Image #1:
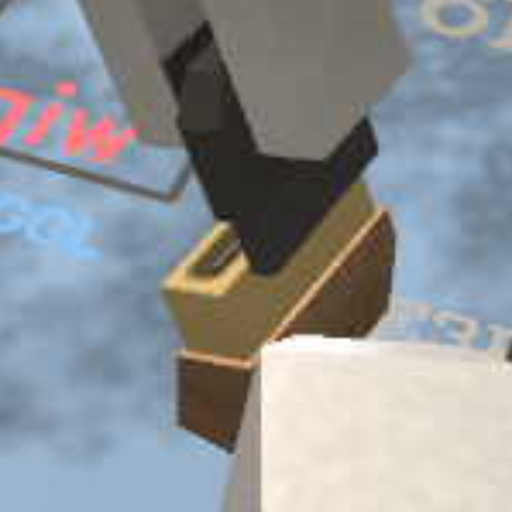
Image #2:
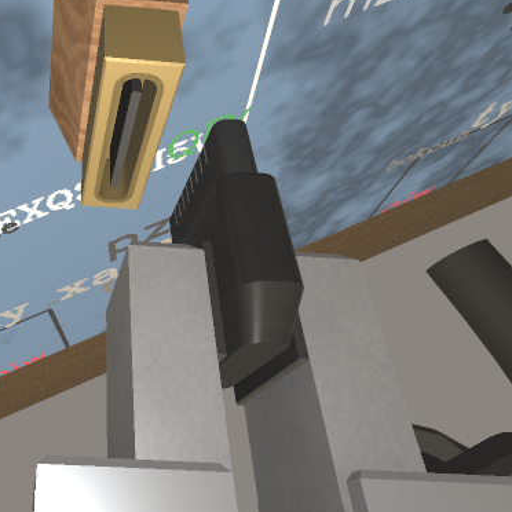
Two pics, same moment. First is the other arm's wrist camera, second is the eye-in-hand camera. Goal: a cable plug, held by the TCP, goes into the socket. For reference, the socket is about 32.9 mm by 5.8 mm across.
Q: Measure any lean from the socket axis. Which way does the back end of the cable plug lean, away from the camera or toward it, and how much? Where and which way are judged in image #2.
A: Away from the camera, 2 degrees.
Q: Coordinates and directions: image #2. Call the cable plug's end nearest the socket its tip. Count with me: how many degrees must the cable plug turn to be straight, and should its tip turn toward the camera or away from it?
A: 2 degrees, away from the camera.
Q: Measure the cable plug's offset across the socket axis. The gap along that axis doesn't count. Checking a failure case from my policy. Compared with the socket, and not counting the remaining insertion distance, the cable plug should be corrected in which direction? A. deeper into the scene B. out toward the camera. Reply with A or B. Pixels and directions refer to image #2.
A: B
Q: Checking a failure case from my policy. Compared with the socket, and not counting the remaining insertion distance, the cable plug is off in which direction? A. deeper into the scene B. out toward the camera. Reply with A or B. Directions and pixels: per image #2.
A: A
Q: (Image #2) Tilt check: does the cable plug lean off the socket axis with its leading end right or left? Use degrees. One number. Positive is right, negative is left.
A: -2
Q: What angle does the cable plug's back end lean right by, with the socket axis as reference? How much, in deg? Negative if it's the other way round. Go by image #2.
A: 2
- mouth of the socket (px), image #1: (257, 214)
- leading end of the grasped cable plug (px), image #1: (317, 209)
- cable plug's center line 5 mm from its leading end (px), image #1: (307, 183)
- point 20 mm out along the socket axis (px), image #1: (216, 111)
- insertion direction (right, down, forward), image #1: [0.35, 0.79, 0.51]
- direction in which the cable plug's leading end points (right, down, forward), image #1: [0.33, 0.77, 0.55]
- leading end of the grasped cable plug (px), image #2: (202, 178)
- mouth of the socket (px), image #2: (124, 148)
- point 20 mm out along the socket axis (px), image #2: (127, 242)
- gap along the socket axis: 4.2 mm
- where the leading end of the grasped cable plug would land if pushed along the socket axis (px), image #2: (199, 161)
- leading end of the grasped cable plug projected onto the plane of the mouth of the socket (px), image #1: (325, 230)
